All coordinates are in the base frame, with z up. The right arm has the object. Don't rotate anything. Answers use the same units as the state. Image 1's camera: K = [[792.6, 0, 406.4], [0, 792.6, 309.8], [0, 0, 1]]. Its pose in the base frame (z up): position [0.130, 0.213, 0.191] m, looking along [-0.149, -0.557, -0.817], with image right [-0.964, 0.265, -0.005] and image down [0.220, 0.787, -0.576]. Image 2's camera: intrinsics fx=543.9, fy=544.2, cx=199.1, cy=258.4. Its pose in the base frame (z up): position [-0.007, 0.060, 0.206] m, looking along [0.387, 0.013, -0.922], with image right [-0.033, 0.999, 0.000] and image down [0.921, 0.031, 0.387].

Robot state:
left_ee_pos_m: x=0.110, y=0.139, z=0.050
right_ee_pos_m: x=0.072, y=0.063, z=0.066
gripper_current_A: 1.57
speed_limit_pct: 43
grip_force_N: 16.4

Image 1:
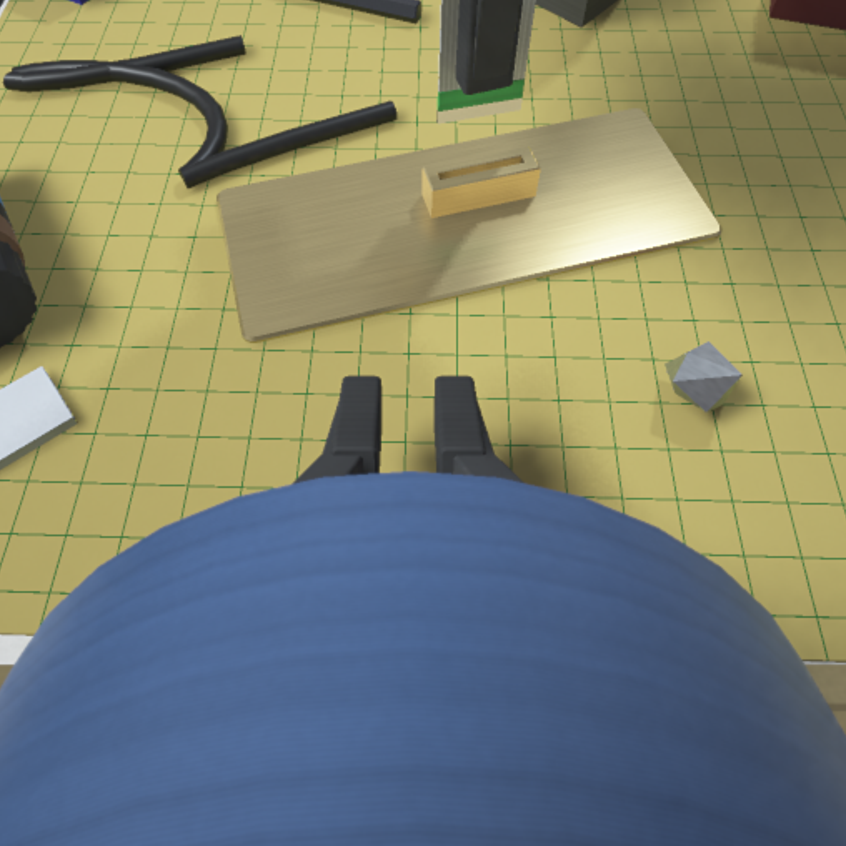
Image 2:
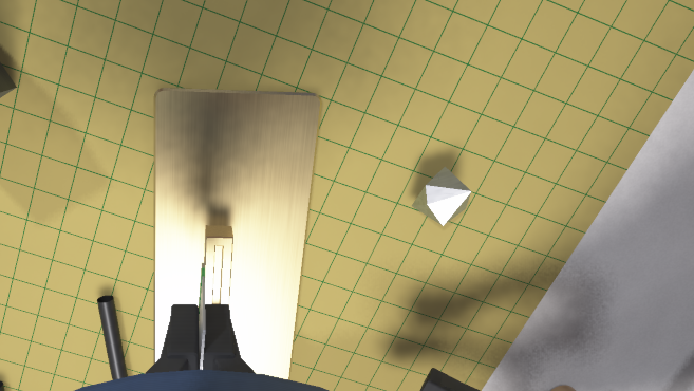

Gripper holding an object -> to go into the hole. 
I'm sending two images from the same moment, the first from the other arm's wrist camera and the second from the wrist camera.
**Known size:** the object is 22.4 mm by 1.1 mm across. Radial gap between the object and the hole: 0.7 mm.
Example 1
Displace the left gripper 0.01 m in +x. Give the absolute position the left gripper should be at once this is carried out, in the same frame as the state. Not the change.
x=0.120, y=0.139, z=0.050
